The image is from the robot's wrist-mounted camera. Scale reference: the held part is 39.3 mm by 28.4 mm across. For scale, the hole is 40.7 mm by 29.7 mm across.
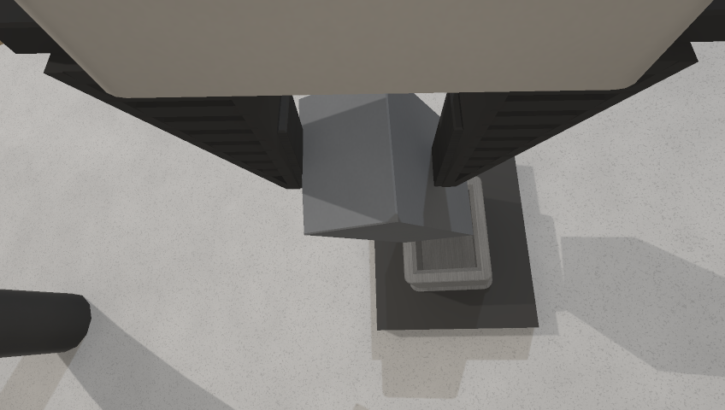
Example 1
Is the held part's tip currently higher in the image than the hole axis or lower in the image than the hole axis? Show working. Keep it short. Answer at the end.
Bottom at (433, 190), hole at (443, 228)
Gap along the axis ≈ 46.8 mm
Pushed straight in, it lands at (440, 218)
Its miss has a component of 10.7 px toward the top of the picture
Scale that way ≈ 1.89 px/mm
Offset = 10.7 / 1.89 = 5.7 mm
Answer: Higher
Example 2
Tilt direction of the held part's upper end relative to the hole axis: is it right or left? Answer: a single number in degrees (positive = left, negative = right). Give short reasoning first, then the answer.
Bottom at (433, 190)
50 mm back along its center line: (371, 165)
If it were straight, that would be at (417, 137)
The difference has a component of 48.8 px left
At about 3.43 px/mm, that's 48.8 / 3.43 = 14.2 mm
Its upper end leans asin(14.2 / 50) = 16° that way, so its bottom points right
Answer: 16
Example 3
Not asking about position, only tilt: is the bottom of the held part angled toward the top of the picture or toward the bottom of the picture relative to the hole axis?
Up
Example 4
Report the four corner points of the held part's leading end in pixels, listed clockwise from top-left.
(397, 151), (461, 136), (473, 235), (405, 242)
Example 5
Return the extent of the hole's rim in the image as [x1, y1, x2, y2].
[412, 188, 477, 269]
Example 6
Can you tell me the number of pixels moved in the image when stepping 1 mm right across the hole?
2.0
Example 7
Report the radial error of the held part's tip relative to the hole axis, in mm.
5.8 mm
